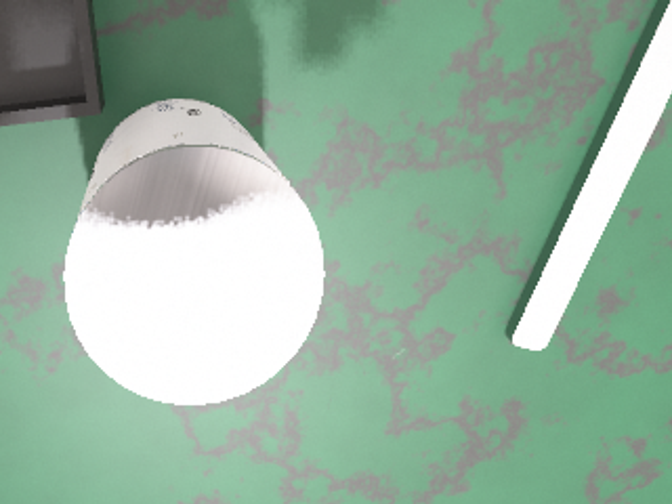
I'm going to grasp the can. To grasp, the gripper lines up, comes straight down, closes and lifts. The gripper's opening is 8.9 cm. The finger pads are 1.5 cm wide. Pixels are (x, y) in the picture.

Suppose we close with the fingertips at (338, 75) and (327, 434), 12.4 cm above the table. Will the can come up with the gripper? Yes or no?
No
